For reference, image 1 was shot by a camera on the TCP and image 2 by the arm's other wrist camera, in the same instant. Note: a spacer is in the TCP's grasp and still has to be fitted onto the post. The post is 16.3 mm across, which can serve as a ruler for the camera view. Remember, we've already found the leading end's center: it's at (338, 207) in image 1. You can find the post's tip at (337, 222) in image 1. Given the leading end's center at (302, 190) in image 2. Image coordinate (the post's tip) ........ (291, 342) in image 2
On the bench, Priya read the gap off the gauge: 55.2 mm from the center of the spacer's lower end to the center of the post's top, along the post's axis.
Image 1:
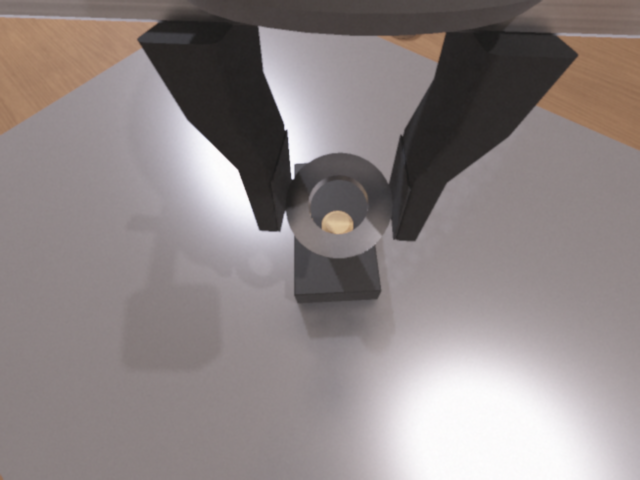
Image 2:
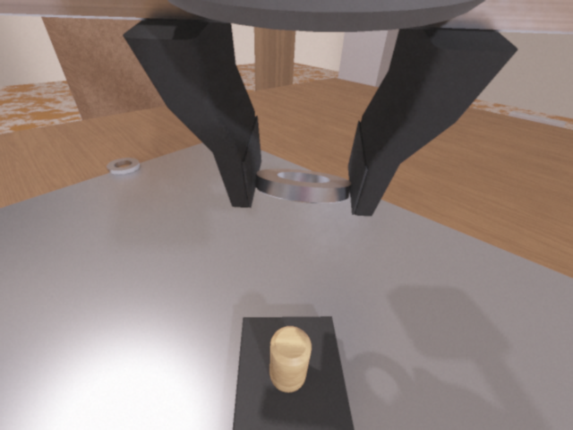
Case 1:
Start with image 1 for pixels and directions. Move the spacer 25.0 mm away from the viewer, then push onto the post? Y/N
No. Swing the spacer's top 2° to the right and 19° away from the viewer, pivoting on its leading end. Then make that move, and slide it straight on.
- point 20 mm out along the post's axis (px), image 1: (338, 201)
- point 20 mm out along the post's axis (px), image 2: (294, 313)
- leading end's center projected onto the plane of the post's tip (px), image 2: (292, 290)
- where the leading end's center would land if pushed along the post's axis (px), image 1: (336, 268)
